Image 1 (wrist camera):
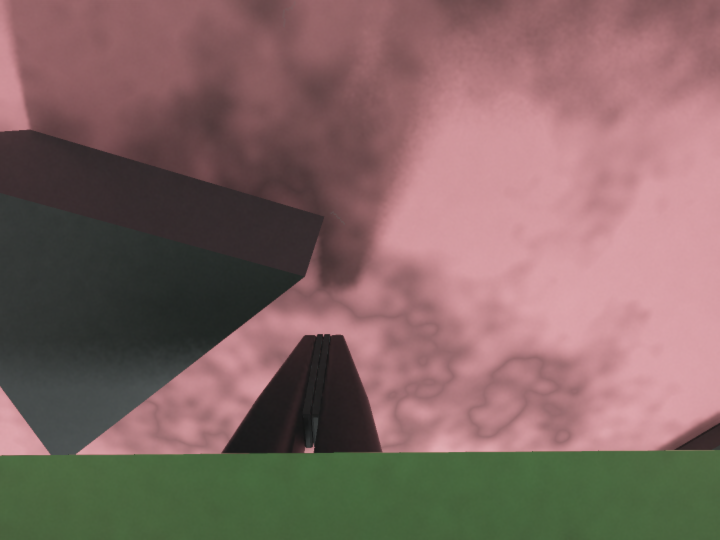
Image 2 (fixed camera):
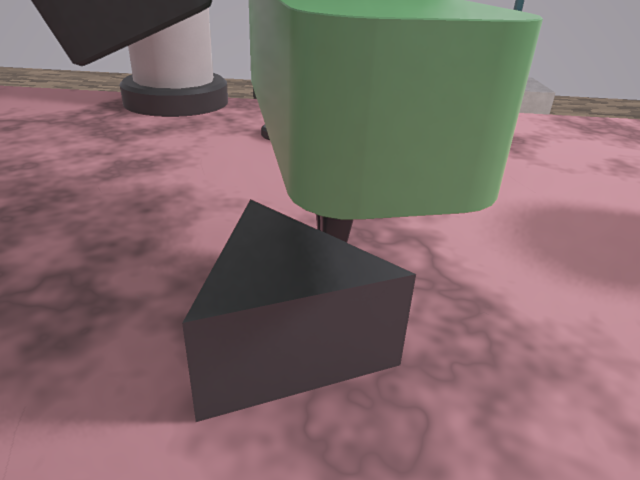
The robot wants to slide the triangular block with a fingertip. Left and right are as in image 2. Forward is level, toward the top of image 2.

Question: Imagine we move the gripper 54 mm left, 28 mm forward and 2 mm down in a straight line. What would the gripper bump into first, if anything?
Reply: Nothing
